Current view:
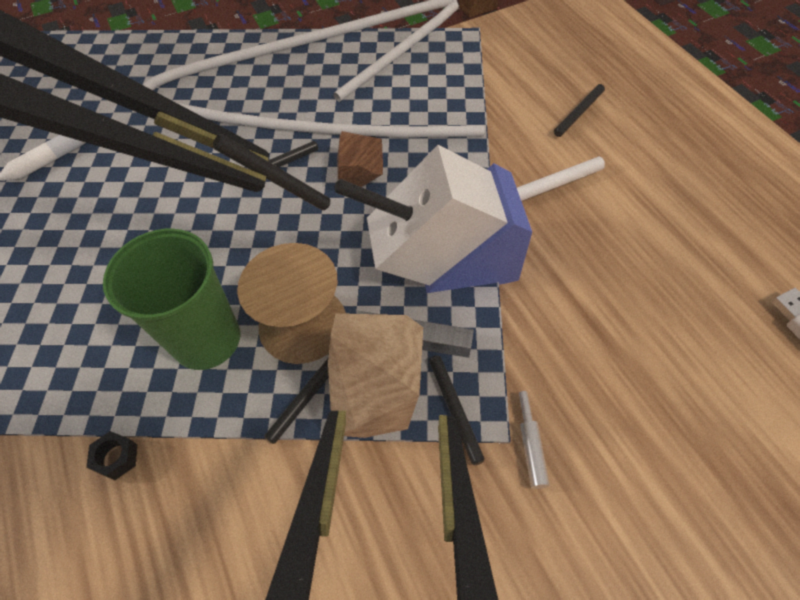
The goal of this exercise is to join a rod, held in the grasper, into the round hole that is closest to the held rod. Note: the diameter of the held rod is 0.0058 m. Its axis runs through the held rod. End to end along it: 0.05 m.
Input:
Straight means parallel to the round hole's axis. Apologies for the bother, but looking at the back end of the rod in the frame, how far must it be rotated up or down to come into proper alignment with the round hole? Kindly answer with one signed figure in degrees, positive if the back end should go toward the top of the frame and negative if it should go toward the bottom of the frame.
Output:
-8°
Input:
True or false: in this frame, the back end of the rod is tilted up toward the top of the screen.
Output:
True
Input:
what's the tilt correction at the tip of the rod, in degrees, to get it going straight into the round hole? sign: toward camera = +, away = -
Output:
+9°
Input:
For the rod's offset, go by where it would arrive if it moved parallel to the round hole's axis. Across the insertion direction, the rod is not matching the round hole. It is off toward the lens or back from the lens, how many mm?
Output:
Toward the lens, 5.7 mm.
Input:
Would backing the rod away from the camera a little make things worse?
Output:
No
